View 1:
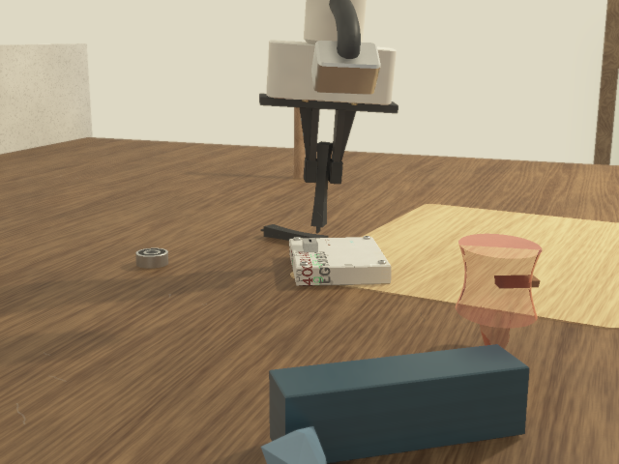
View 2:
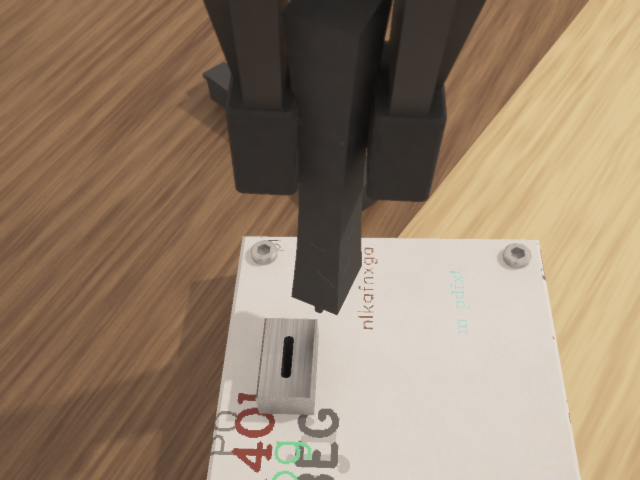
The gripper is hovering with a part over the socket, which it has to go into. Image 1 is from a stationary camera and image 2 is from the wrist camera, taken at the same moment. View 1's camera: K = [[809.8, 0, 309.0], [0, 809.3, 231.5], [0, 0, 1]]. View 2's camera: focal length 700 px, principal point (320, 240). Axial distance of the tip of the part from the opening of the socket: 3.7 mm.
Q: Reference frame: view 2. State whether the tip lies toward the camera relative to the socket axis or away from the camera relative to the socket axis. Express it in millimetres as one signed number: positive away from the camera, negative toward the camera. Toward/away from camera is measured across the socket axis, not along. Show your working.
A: View 2: tip at (326, 296), socket at (287, 356)
View 1: tip at (318, 232), socket at (310, 240)
Let g be the gap along the axis, d the offset away from view 2's camera, and s the offset to the right in view 2
s ≈ 8.5 mm
In view 2 it looks 9.7 mm out along the axis: 0.48 g + 0.88 d - 0.06 s = 9.7
In view 1 it looks 6.4 mm out along the axis: 0.97 g + 0.24 d + 0.06 s = 6.4
Solving: g = 3.7 mm, d = 9.6 mm
Answer: +9.6
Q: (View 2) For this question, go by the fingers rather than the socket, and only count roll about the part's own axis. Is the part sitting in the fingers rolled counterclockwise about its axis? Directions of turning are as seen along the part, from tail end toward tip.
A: no
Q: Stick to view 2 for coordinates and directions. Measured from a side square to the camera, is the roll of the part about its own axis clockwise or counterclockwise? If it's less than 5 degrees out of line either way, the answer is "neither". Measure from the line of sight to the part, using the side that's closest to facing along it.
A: clockwise
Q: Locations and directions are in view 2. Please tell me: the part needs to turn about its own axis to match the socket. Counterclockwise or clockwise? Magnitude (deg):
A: 21 degrees counterclockwise
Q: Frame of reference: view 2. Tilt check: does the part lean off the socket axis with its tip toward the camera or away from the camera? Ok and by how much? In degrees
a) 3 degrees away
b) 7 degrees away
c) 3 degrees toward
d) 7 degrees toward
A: a
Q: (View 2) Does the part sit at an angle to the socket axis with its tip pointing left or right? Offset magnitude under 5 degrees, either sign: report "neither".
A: neither
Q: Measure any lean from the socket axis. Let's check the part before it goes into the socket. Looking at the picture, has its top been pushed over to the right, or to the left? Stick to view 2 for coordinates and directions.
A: Right
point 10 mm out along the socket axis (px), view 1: (310, 227)
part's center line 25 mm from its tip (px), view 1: (320, 199)
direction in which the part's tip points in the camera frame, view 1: [-0.07, 0.96, 0.28]
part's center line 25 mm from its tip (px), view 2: (330, 216)
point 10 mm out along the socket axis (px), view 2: (282, 328)
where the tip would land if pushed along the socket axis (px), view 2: (327, 306)
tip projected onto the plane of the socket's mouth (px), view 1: (318, 236)
